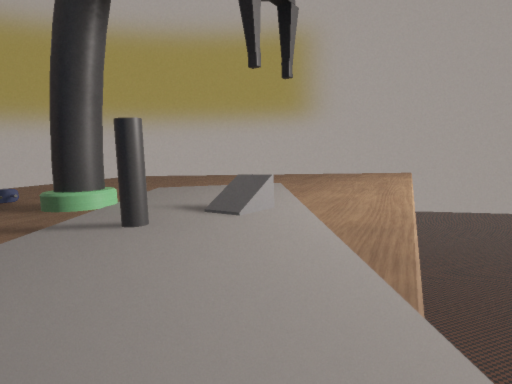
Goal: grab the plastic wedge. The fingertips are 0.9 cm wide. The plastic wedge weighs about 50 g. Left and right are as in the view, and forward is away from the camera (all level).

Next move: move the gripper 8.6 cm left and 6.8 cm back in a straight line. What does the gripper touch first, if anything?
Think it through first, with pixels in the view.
Path of the gripper's tip: [272, 73] to [186, 60]
Height above the table: 15.1 cm to 15.1 cm
Nothing is in the way.
Answer: Nothing
